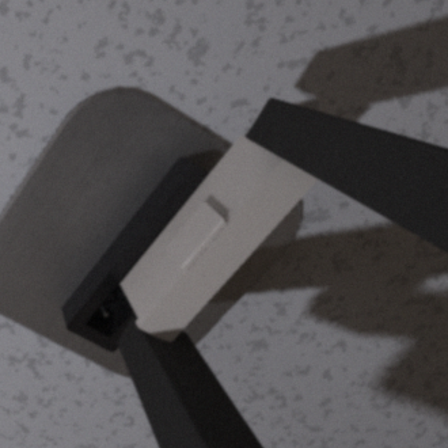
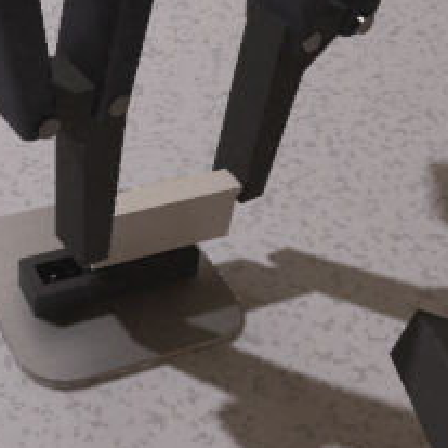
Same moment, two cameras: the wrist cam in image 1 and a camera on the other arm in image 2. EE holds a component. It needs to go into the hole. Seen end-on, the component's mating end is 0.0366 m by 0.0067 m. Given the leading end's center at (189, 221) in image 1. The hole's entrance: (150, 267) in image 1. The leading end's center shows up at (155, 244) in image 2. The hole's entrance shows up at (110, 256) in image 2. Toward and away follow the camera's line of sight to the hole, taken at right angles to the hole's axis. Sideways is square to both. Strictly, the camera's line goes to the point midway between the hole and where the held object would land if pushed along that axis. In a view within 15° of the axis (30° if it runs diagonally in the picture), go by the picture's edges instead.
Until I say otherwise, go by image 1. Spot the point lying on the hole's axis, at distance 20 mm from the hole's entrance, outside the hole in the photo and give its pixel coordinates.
(184, 319)
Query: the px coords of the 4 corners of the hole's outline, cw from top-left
(196, 186), (225, 203), (110, 338), (84, 324)
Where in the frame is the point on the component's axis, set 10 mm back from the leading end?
(209, 242)
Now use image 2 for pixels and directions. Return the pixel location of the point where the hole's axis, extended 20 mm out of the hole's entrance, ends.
(116, 193)
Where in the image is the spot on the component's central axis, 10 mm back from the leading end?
(160, 213)
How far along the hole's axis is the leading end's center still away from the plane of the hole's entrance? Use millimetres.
0.3 mm
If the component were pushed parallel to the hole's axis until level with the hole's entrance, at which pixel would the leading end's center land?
(155, 244)
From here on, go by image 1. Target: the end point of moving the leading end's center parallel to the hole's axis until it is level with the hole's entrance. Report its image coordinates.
(189, 220)
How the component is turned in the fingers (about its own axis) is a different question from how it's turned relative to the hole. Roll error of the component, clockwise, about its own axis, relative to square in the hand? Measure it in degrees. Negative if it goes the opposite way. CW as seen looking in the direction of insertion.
9
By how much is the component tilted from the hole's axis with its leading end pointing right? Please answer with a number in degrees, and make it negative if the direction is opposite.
0
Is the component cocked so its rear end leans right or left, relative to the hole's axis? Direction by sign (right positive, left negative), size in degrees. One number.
0
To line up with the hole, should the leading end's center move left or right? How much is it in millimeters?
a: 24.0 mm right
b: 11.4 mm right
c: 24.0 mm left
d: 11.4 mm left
d
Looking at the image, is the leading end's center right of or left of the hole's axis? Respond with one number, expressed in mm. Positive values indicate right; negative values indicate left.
11.4
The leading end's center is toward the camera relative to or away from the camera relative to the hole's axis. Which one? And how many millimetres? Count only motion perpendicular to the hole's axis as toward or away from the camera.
4.2 mm toward
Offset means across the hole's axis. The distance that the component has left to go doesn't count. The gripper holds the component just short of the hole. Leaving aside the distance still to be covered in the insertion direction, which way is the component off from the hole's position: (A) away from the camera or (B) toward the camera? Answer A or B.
B
